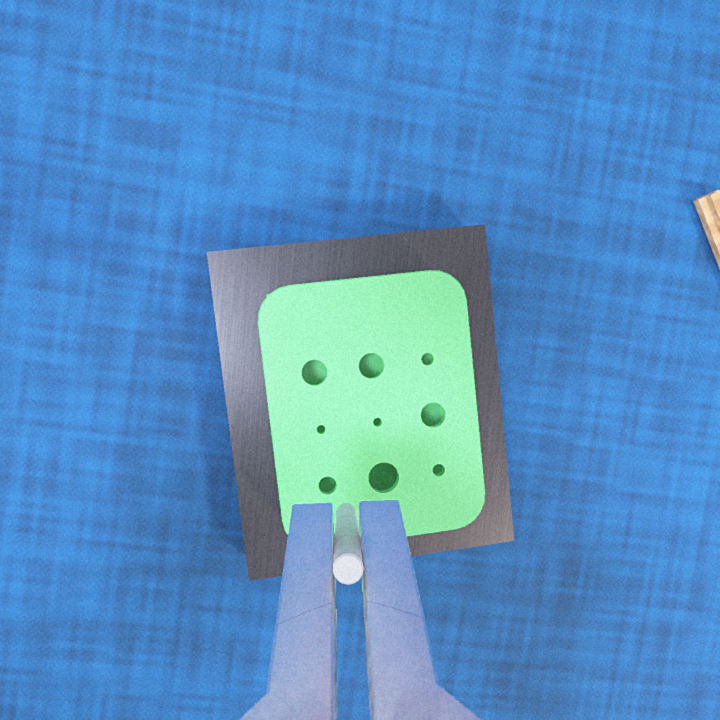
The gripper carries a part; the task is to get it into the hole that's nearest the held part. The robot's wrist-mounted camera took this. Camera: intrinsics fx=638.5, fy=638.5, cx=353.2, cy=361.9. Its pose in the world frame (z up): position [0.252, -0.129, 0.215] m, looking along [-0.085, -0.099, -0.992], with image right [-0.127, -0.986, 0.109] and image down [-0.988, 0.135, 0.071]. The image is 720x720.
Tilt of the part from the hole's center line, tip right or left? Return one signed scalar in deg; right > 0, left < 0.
3
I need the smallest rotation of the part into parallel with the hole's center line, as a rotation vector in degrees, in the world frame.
[4, -8, 0]
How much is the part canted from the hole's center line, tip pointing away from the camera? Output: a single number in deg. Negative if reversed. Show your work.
If it were straight, the part would be seen about 18° from end-on
It's seen about 10° from end-on
Its back end leans 18 - 10 = 8° towards the camera, so its tip points away from the camera
Answer: 8
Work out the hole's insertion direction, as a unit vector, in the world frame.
[0.00, 0.00, -1.00]
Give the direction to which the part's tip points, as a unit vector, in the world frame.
[-0.14, -0.07, -0.99]
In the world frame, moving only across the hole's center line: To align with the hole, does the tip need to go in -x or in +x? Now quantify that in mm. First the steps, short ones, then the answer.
Move right ≈ -2.9 mm, along [0.14, -0.99, 0.00]
Move away from the camera ≈ 0.2 mm, along [-0.99, -0.14, 0.00]
x: -2.9 × 0.14 + 0.2 × -0.99 = -0.6 mm
Answer: -x, 0.6 mm
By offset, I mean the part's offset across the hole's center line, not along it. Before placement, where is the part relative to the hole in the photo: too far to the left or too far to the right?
It's too far to the right.
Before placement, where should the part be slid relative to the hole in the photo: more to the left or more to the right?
It should be slid more to the left.
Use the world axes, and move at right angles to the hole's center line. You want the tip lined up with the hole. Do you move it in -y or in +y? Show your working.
Move right ≈ -2.9 mm, along [0.14, -0.99, 0.00]
Move away from the camera ≈ 0.2 mm, along [-0.99, -0.14, 0.00]
y: -2.9 × -0.99 + 0.2 × -0.14 = 2.8 mm
Answer: +y
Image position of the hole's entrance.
(327, 485)
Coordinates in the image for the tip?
(346, 512)
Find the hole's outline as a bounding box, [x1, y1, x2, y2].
[318, 476, 336, 494]
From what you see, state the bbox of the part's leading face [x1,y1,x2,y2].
[335, 502, 356, 523]
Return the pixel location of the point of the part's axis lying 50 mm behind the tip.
(347, 560)
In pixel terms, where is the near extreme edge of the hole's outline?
(325, 476)
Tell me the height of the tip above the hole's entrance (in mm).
31.4 mm
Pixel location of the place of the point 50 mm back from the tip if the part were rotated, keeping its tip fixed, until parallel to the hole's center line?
(372, 594)
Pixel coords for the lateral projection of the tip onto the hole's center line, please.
(335, 516)
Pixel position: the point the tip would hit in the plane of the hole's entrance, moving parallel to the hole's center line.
(336, 482)
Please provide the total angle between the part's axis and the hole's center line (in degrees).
9°
